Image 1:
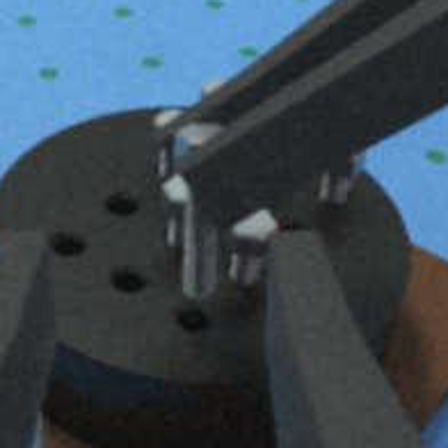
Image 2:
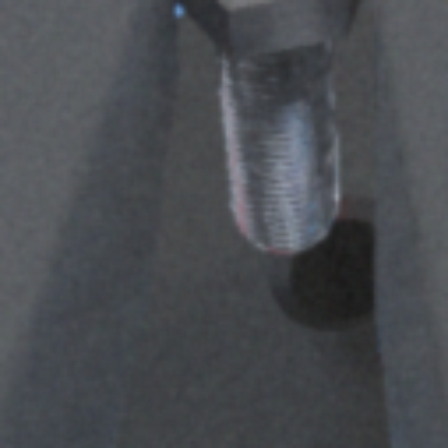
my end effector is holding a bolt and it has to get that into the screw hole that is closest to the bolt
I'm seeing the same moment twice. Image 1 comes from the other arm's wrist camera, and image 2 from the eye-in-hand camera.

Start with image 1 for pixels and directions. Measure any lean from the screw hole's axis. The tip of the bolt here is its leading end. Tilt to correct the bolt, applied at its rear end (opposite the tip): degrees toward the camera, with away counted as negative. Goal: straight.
14.0°
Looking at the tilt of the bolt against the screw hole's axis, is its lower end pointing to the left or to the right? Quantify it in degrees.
Right, 4.0 deg
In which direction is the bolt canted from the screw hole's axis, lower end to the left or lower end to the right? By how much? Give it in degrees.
Right, 4.0 deg
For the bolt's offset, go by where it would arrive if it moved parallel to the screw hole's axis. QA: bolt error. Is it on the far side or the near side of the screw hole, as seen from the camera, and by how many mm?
Near side, 1 mm
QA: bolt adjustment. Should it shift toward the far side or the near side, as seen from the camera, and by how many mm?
Far side, 1 mm
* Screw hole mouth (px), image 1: (194, 316)
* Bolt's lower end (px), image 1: (198, 290)
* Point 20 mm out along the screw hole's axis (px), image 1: (200, 260)
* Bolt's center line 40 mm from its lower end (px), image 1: (204, 145)
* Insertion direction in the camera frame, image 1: [-0.09, 0.76, 0.64]
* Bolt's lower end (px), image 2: (285, 207)
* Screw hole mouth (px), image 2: (338, 262)
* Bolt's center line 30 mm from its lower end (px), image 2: (272, 11)
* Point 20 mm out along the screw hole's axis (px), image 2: (265, 151)
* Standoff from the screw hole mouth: 11 mm
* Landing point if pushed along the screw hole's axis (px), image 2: (322, 264)
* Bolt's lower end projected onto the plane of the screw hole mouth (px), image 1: (195, 320)
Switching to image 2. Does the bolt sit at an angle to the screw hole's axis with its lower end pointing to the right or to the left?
Left
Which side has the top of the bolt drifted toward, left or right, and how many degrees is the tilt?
Right, 14.5°
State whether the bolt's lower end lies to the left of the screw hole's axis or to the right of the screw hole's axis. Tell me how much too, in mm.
Left, 1 mm
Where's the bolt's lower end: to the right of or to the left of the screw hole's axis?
Left
